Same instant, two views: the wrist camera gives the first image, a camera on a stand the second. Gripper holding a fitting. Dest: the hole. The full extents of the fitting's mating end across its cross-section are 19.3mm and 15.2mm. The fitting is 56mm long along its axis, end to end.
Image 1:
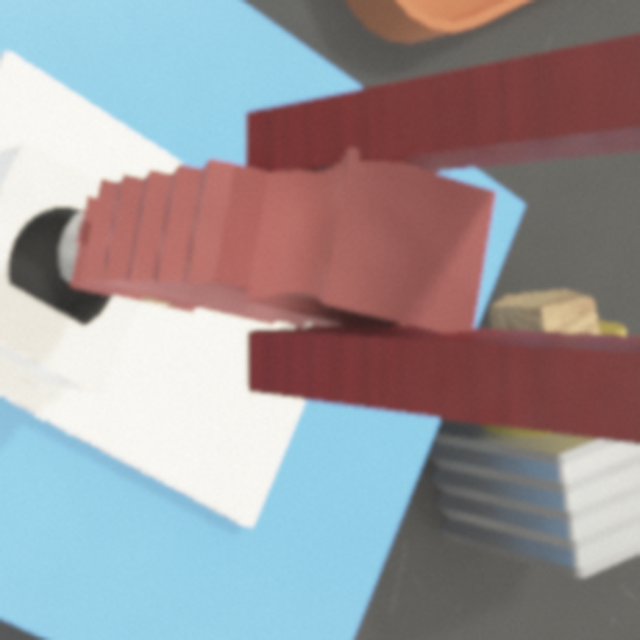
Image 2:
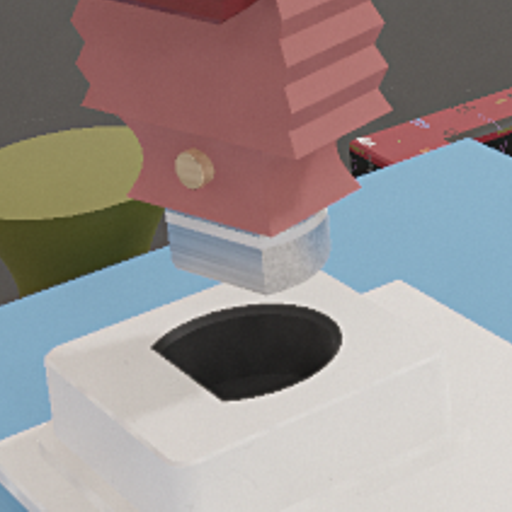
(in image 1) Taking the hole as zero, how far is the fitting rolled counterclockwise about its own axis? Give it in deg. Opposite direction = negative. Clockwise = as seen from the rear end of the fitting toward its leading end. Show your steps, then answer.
Across its leading end, its midline runs from (97, 296) to (111, 217)
Matched to the hole, that would run from (88, 292) to (120, 220)
So it's rolled about 16° counterclockwise
Answer: 16

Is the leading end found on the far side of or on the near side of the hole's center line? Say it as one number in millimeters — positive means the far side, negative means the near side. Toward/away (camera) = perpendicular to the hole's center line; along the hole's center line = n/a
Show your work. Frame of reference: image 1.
Image 1: leading end at (104, 256), hole at (63, 269)
Image 2: leading end at (251, 263), hole at (243, 350)
Let g be the gap along the axis, d the offset away from image 1's camera, and s the offset downward in image 1
s ≈ -2.1 mm
In image 1 it looks 6.9 mm out along the axis: 0.56 g + 0.83 d + 0.01 s = 6.9
In image 2 it looks 9.9 mm out along the axis: 0.89 g - 0.27 d - 0.38 s = 9.9
Solving: g = 10.6 mm, d = 1.2 mm
Answer: 1.2

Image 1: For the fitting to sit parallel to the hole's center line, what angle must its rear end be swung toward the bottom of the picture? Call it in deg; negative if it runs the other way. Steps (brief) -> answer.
Leading end at (104, 256)
50 mm back along its center line: (367, 247)
If it were straight, that would be at (367, 247)
The difference has a component of 0.0 px toward the top of the picture
At about 8.21 px/mm, that's 0.0 / 8.21 = 0.0 mm
Its rear end leans asin(0.0 / 50) = 0° that way
Answer: 0

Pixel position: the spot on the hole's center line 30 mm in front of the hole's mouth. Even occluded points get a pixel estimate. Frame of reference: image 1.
(178, 267)

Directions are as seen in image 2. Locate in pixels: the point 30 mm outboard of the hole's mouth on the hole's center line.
(217, 120)

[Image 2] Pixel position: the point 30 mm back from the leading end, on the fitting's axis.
(226, 30)

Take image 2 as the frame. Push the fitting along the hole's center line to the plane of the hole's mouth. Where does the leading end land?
(260, 343)

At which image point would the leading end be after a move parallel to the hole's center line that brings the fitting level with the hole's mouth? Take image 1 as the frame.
(68, 258)
